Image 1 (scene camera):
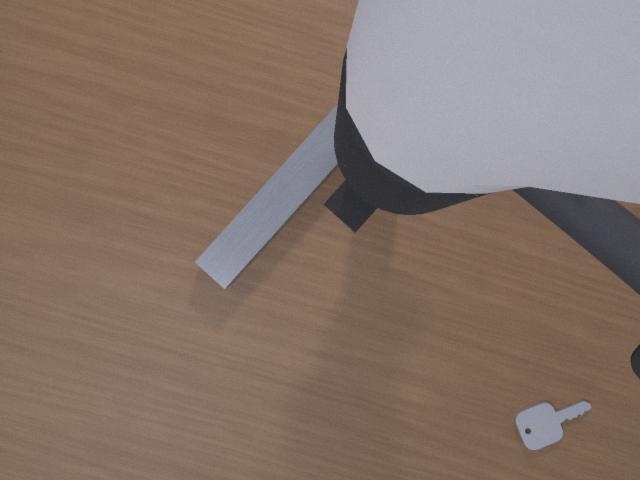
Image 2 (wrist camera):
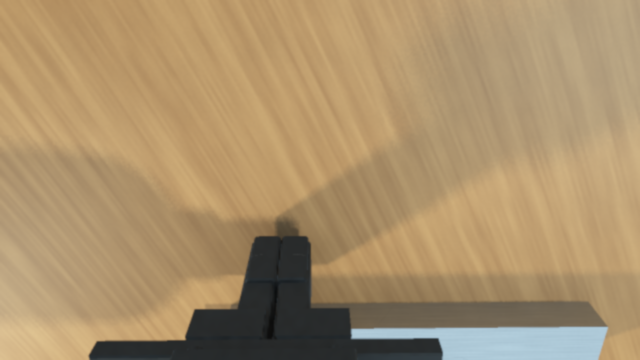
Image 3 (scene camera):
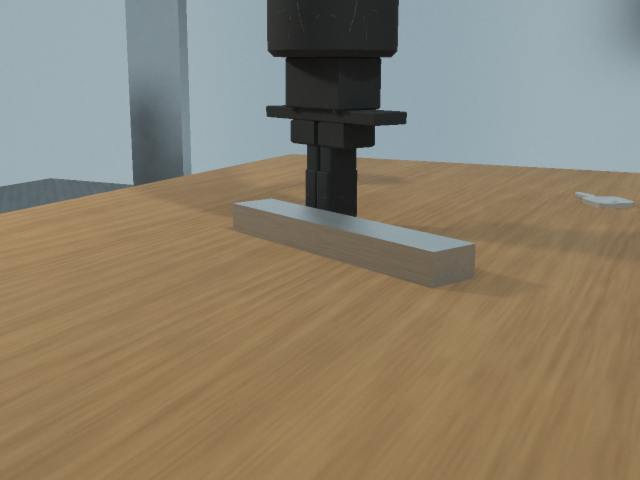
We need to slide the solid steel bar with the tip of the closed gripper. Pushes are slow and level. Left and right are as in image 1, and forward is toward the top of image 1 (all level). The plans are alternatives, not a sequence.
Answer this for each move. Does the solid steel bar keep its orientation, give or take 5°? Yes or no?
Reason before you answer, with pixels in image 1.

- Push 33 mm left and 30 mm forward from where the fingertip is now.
Center of mass: (287, 191)
Path: (382, 172) to (328, 123)
Looking along the push, its line passes 48 mm right of the center of mass.
Pushing on the right turns it counterclockwise.
Answer: No

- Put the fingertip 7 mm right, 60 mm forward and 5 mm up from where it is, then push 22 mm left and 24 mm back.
Center of mass: (287, 191)
Path: (394, 72) to (358, 111)
The line of the push goes through the center of mass.
That leaves almost no lever to turn it.
Answer: Yes

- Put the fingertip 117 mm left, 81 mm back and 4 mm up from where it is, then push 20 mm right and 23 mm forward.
Center of mass: (287, 191)
Path: (189, 305) to (222, 267)
The line of the push goes through the center of mass.
That leaves almost no lever to turn it.
Answer: Yes

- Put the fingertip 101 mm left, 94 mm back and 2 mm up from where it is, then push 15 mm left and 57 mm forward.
Center of mass: (287, 191)
Path: (217, 325) to (193, 231)
Looking along the push, its line passes 62 mm left of the center of mass.
Pushing on the left turns it clockwise.
Answer: No

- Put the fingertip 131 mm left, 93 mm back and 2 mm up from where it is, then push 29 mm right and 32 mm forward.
Center of mass: (287, 191)
Path: (168, 324) to (215, 271)
The line of the push goes through the center of mass.
That leaves almost no lever to turn it.
Answer: Yes
